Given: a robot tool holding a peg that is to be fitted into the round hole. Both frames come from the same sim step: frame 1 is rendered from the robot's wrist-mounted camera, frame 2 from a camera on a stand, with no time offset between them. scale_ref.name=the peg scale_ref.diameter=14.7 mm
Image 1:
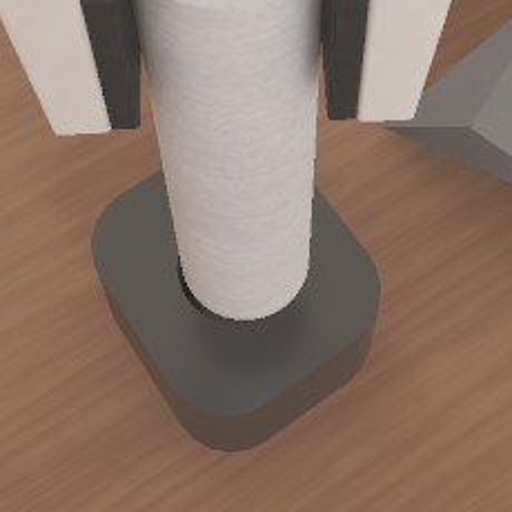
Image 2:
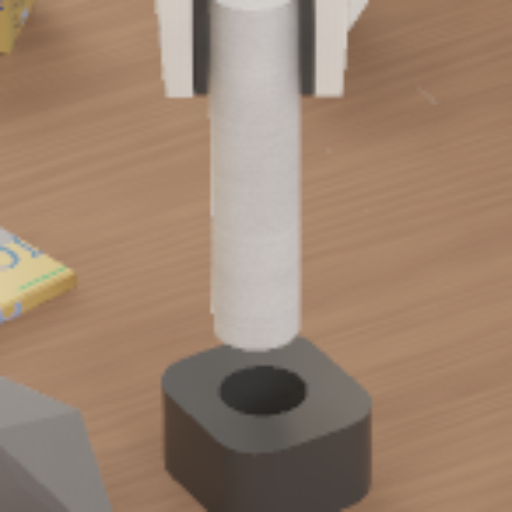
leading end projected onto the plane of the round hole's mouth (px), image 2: (257, 379)
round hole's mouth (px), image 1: (237, 264)
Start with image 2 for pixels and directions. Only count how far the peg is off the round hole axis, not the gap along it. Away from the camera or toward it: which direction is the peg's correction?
Toward the camera.
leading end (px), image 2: (256, 326)
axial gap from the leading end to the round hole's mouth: 10.9 mm
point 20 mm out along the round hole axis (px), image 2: (262, 292)
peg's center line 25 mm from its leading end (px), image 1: (239, 162)
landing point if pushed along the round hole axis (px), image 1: (247, 290)
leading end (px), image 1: (245, 257)
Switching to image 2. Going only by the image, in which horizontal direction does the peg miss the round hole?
Leftward
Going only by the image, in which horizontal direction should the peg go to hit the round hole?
Rightward
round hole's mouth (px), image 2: (263, 390)
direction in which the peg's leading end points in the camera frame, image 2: [0.03, 0.79, 0.62]
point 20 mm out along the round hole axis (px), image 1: (232, 197)
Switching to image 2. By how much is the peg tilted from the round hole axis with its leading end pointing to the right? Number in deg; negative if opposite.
0
